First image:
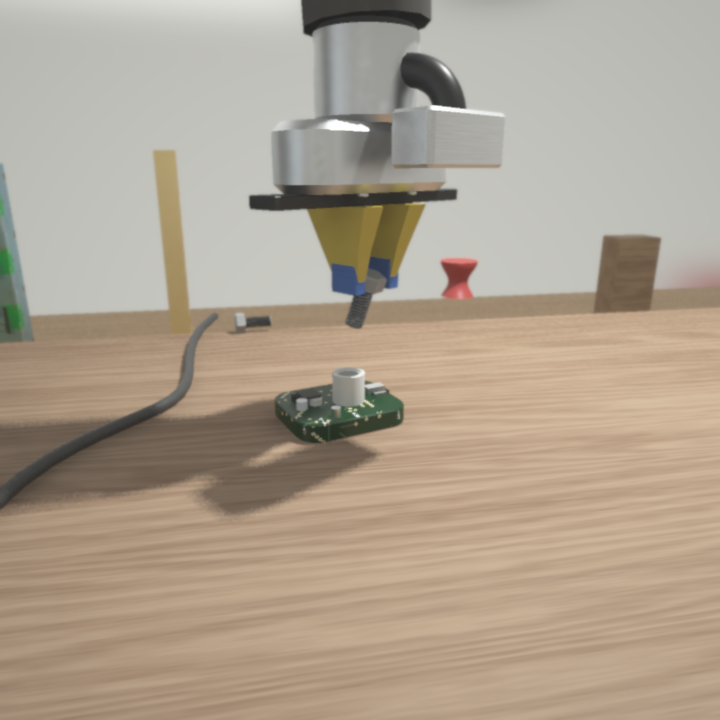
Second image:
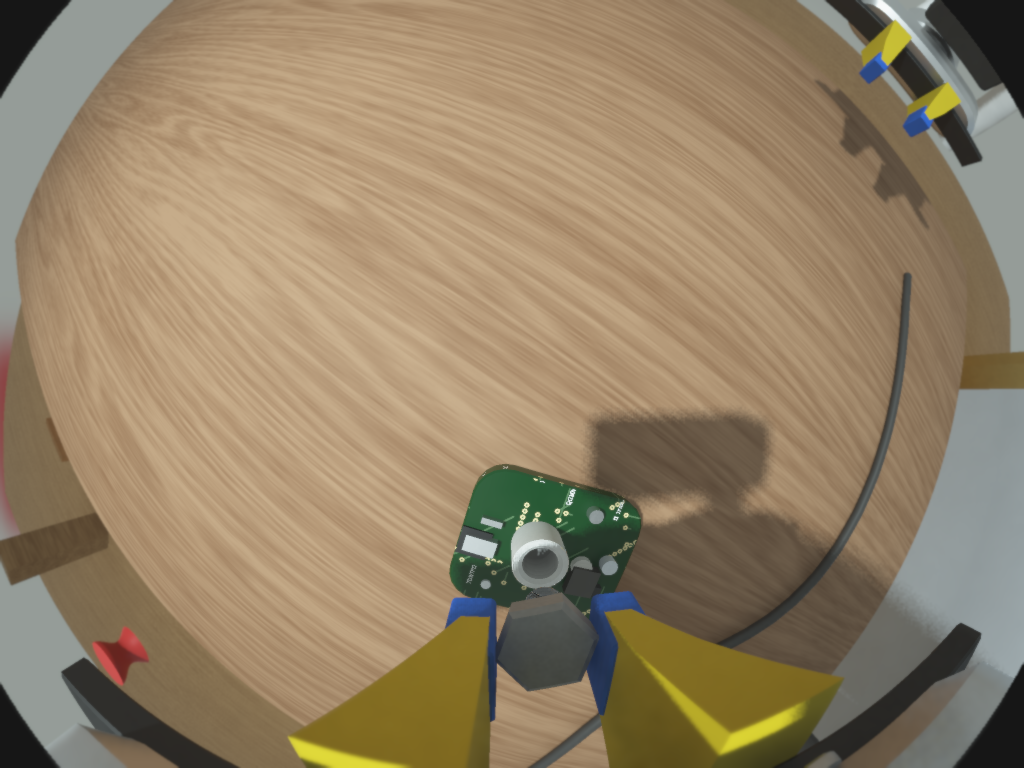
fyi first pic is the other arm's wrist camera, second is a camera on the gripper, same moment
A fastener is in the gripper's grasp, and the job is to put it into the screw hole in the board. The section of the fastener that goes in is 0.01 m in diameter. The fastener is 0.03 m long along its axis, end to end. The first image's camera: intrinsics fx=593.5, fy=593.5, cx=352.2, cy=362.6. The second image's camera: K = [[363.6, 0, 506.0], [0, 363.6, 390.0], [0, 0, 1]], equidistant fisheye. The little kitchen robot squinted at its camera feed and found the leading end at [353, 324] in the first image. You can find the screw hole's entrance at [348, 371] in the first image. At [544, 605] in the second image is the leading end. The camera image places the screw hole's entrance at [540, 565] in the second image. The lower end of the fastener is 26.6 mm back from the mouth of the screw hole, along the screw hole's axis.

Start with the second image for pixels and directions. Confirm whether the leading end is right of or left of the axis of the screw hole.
left
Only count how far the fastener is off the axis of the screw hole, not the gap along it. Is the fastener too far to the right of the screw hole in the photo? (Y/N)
N
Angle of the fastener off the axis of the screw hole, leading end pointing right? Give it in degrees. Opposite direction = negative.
2
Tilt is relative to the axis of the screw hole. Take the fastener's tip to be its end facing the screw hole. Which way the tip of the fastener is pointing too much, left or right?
It points too much to the right.
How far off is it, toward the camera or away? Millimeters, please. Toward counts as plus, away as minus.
+3 mm
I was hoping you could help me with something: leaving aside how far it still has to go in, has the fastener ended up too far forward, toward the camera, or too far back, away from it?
forward
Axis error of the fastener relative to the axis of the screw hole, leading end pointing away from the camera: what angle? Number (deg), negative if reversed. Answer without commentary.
19
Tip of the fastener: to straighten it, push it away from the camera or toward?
Toward
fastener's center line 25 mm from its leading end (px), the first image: [367, 281]
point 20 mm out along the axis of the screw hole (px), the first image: [348, 336]
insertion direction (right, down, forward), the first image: [0.00, 0.95, 0.31]
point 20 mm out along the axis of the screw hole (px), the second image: [547, 599]
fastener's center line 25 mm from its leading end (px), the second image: [545, 641]
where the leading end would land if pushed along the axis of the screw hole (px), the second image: [536, 558]
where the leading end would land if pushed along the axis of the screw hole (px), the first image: [353, 372]
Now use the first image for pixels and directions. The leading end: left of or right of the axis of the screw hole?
right
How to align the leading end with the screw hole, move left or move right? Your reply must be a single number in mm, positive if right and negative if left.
-3
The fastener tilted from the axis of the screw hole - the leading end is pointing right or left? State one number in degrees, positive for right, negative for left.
-17
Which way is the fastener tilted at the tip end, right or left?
Left
